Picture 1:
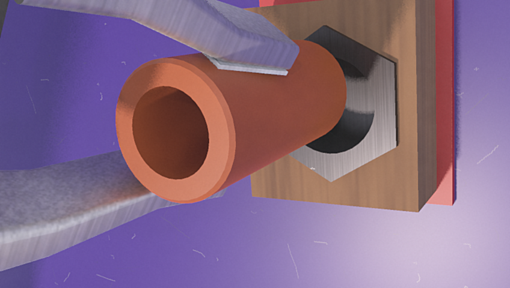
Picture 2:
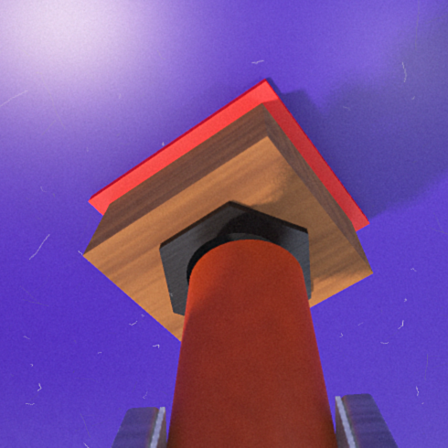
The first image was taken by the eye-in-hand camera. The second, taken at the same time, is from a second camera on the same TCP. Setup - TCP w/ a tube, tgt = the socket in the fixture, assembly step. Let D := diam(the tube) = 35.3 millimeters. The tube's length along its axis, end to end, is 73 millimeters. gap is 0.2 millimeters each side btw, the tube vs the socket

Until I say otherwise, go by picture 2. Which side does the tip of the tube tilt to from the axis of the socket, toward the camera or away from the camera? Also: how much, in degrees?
Toward, 1°

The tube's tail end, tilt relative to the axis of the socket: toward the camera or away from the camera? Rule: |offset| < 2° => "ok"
ok

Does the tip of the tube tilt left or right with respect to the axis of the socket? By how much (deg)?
0°

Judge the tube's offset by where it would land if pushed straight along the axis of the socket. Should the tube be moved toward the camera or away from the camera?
away from the camera

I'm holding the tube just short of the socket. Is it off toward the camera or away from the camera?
It's off toward the camera.
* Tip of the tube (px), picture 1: (298, 91)
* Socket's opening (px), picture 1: (327, 106)
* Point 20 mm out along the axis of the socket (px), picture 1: (303, 115)
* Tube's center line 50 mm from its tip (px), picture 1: (221, 116)
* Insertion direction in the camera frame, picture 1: [0.50, -0.22, 0.84]
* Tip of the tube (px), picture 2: (247, 284)
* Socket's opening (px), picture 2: (238, 274)
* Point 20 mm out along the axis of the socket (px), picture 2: (238, 328)
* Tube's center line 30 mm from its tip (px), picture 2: (250, 390)
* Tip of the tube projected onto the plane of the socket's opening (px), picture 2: (246, 255)
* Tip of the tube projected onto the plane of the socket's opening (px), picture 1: (312, 86)
